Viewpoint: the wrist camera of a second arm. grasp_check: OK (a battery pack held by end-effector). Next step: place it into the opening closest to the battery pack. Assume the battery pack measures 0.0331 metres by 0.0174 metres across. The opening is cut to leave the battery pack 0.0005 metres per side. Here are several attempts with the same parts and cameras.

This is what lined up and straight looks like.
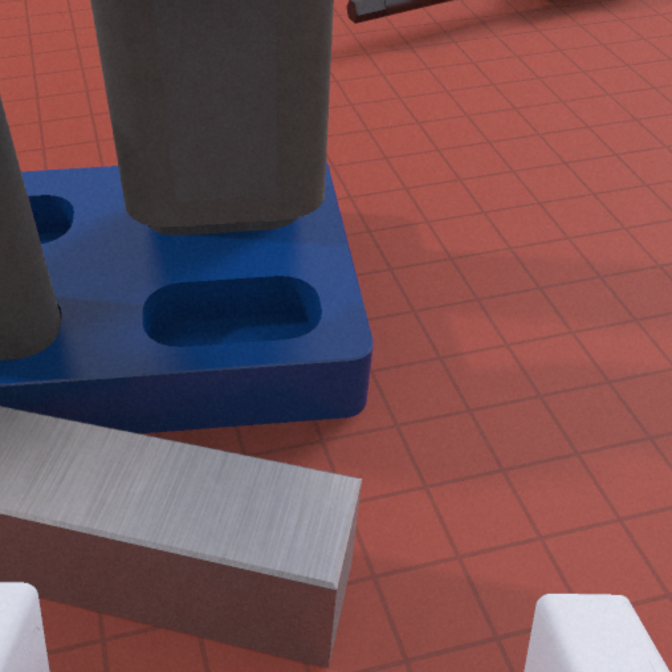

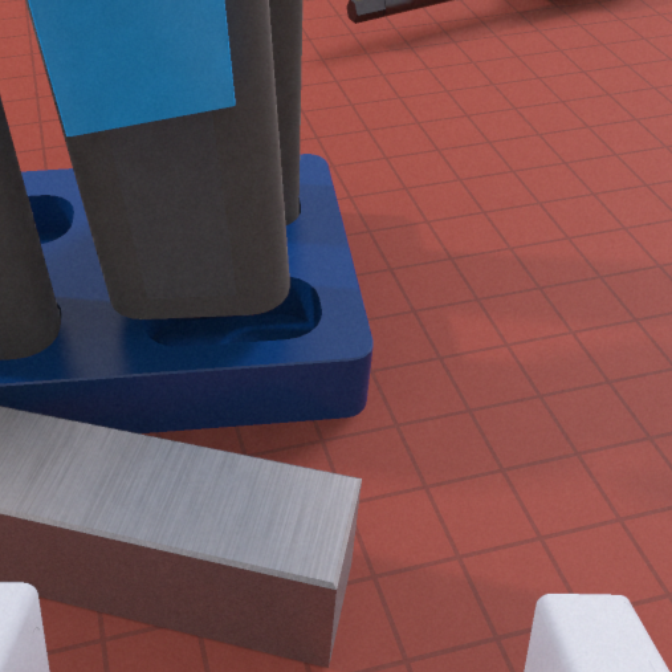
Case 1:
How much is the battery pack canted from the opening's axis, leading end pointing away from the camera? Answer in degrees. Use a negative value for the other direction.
-2

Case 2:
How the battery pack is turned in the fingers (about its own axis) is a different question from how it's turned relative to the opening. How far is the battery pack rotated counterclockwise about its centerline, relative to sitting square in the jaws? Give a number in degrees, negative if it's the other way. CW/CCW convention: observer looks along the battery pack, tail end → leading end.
-15

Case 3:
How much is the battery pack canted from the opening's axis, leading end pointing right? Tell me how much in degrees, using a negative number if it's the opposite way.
4

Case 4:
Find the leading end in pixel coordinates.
[200, 288]

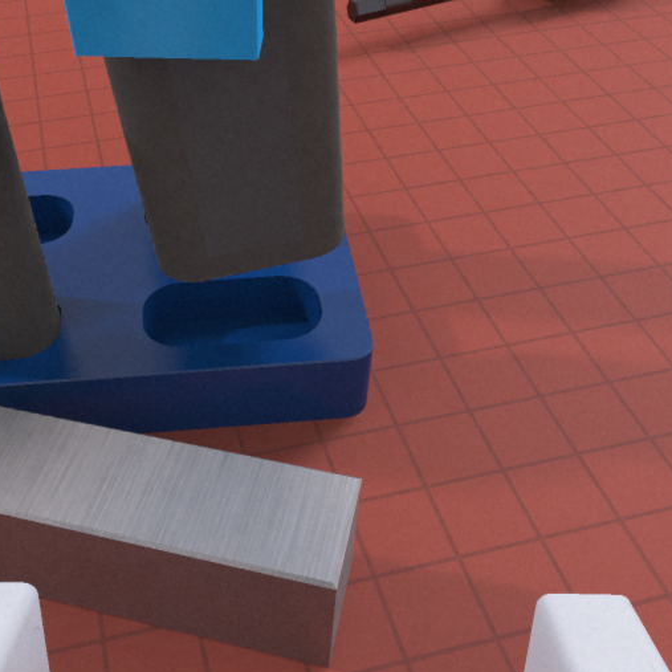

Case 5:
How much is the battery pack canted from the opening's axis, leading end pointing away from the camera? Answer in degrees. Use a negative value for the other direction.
1

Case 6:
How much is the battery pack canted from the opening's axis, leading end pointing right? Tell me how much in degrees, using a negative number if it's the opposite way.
5

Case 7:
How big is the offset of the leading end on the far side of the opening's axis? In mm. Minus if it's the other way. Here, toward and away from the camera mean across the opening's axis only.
0.3

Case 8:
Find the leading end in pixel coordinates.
[249, 240]

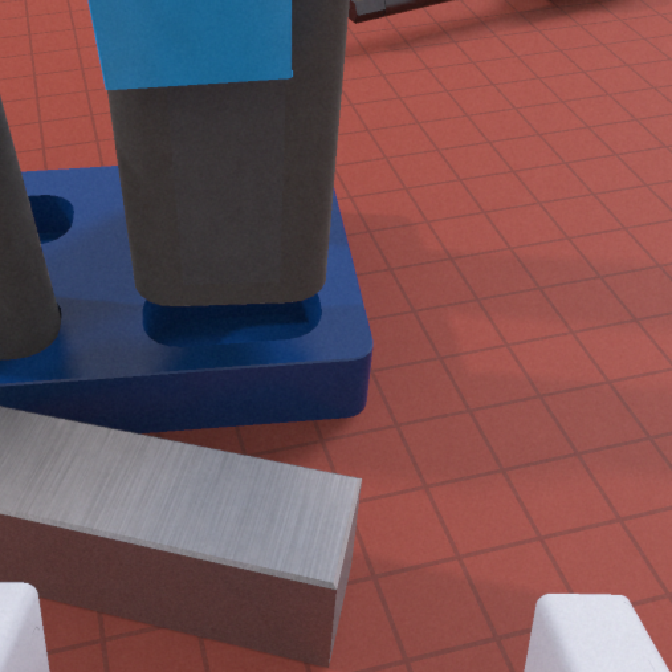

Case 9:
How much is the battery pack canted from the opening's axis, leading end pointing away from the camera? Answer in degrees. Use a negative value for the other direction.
1

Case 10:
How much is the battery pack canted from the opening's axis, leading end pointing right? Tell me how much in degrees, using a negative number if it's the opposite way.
-1

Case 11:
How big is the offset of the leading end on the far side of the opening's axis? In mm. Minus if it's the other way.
-5.1

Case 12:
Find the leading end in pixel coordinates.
[230, 272]

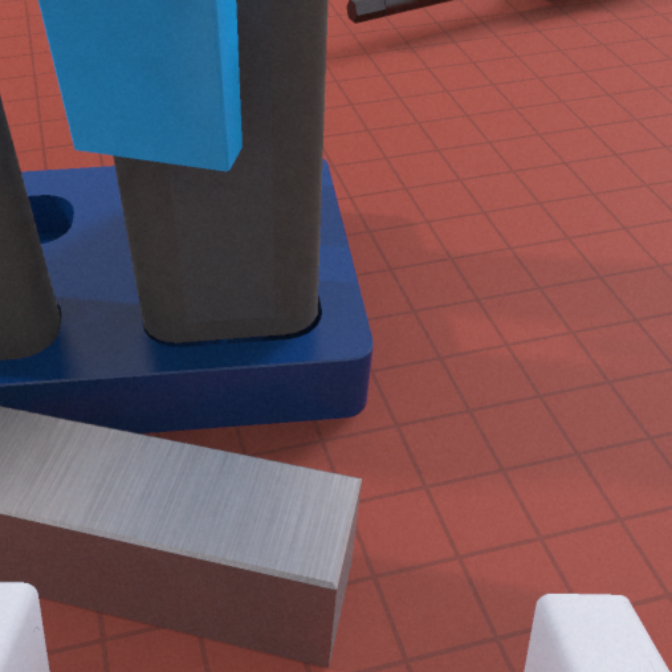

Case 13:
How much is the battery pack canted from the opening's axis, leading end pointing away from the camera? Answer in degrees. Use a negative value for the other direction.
0

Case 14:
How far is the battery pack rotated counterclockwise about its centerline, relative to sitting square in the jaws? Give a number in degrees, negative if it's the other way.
21

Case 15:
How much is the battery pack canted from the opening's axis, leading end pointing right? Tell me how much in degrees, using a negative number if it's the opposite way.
0

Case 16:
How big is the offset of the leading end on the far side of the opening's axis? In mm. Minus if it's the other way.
0.1

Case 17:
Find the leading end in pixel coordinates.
[230, 308]

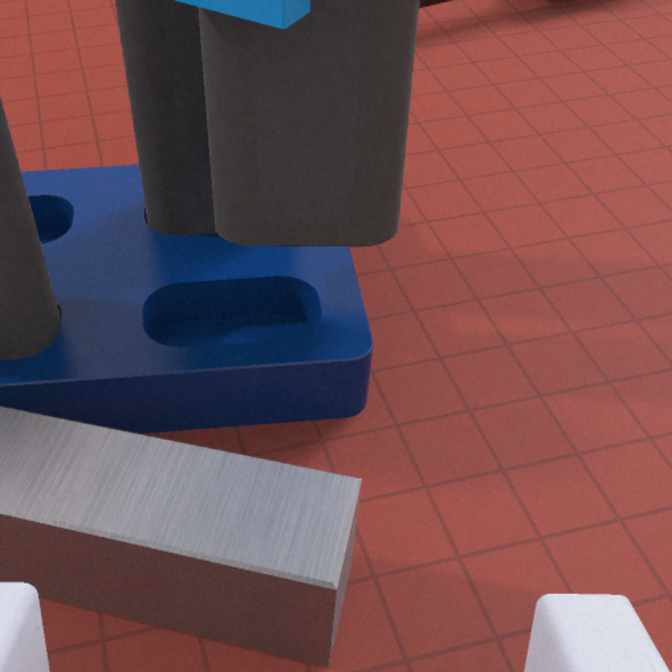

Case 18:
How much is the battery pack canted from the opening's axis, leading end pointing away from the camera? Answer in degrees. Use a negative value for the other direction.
-6

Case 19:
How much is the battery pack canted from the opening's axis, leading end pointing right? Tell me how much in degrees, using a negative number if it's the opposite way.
1

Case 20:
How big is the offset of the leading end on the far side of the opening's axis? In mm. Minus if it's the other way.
6.7

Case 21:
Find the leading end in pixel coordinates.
[306, 222]

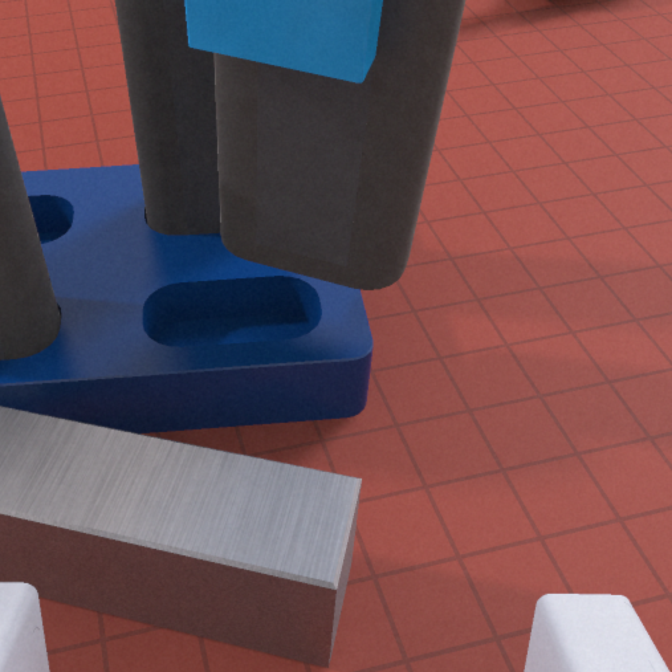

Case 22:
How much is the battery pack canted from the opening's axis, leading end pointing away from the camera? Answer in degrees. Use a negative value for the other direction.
6

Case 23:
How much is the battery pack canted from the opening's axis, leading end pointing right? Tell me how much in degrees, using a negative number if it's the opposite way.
-2

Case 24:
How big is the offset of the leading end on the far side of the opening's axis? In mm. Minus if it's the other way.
0.0

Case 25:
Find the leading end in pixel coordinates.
[314, 242]

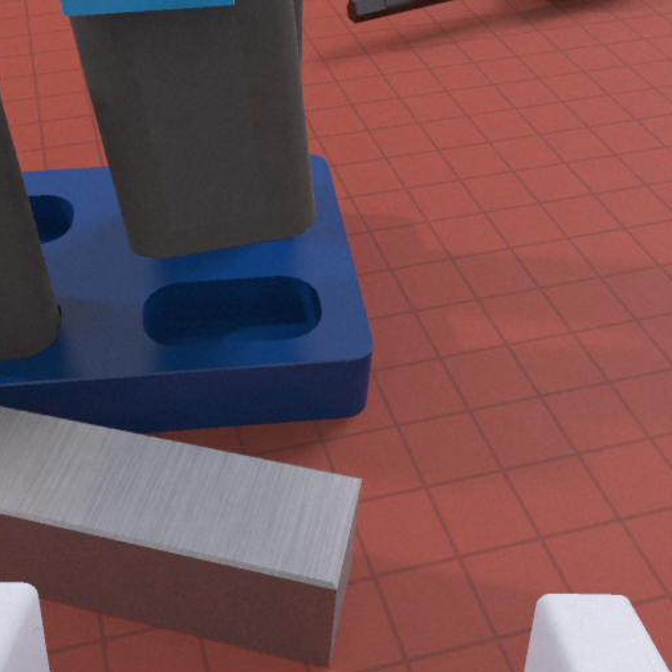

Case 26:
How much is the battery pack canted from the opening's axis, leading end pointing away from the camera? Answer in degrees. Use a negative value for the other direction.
-10

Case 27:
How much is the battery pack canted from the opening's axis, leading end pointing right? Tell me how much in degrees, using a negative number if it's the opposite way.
6

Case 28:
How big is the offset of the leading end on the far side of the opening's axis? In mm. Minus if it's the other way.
2.8

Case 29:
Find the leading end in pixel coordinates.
[222, 227]
